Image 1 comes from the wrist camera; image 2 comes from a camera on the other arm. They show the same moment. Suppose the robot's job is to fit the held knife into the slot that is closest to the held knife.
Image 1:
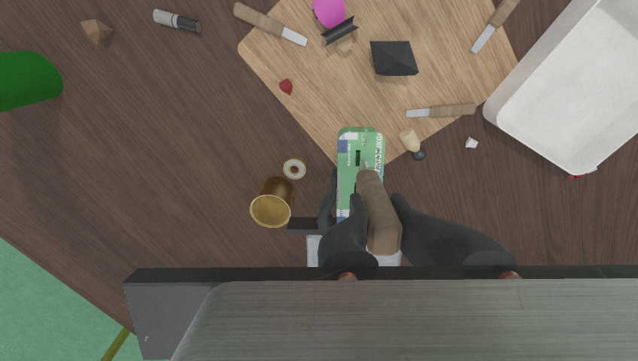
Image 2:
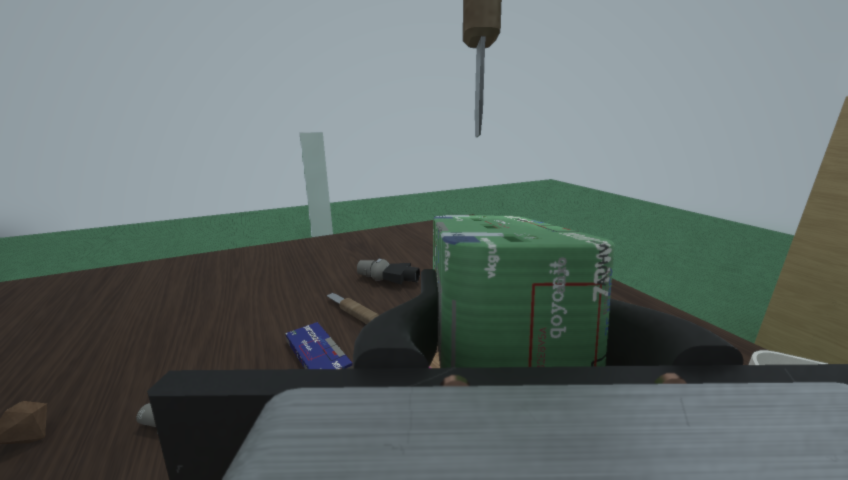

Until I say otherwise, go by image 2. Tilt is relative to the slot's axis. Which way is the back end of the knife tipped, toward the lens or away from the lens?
Toward the lens

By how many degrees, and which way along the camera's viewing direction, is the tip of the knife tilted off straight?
2° away from the camera

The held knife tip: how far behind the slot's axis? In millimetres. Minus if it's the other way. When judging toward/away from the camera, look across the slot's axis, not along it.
+2.1

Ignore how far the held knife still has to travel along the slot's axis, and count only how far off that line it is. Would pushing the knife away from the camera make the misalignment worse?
Yes

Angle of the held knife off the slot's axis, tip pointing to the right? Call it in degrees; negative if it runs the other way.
0

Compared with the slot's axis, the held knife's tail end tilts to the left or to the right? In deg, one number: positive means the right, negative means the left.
0
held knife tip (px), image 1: [361, 165]
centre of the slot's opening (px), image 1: [357, 158]
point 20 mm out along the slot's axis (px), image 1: [360, 164]
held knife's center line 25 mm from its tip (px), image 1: [365, 178]
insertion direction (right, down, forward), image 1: [0.03, -0.31, 0.95]
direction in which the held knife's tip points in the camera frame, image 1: [0.03, -0.34, 0.94]
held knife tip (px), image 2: [477, 136]
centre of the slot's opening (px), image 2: [477, 219]
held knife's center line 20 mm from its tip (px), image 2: [479, 76]
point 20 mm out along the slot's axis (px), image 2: [478, 162]
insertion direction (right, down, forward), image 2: [-0.01, 0.99, 0.14]
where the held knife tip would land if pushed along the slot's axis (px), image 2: [476, 218]
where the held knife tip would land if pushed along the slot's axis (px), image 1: [357, 155]

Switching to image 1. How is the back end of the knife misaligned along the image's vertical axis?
Tilted down
